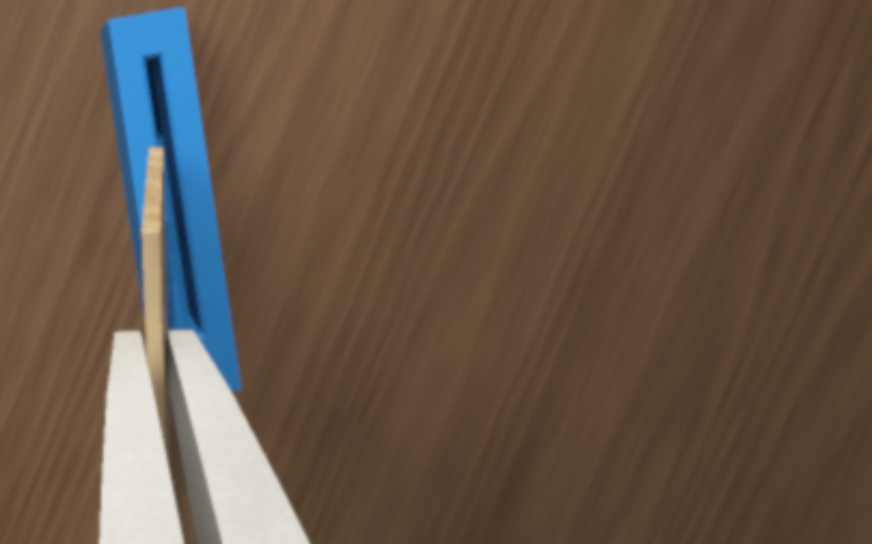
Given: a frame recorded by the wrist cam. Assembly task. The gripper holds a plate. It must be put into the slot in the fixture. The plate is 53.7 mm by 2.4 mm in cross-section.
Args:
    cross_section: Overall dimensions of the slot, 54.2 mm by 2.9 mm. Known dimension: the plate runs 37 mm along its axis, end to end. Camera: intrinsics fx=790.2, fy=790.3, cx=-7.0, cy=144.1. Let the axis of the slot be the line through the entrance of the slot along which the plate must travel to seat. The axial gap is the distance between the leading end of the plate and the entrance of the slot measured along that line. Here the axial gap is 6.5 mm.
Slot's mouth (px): (174, 197)
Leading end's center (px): (160, 286)
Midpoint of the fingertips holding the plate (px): (152, 346)
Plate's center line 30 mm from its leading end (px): (157, 378)
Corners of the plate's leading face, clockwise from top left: (149, 147), (163, 147), (170, 411), (157, 410)
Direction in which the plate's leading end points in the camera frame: [0.21, -0.29, 0.93]
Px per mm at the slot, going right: 5.3
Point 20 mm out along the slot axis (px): (193, 213)
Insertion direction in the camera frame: [0.07, -0.06, 1.00]
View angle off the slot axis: 11°
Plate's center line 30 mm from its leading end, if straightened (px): (189, 334)
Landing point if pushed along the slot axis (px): (155, 278)

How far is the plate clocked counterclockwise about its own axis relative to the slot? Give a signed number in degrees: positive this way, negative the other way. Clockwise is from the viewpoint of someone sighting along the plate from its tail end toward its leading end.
-6

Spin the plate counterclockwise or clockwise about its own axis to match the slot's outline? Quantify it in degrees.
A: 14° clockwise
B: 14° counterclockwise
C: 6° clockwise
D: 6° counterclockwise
D

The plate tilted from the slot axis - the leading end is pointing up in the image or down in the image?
Up

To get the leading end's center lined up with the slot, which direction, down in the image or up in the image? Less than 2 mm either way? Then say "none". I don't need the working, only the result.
Up

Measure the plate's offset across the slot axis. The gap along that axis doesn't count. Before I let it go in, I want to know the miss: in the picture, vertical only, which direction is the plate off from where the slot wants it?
Down

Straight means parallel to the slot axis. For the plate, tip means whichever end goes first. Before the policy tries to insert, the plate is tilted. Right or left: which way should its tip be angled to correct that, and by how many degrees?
Left, 8 degrees

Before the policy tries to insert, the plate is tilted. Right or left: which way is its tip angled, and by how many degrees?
Right, 8 degrees
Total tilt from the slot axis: 16°
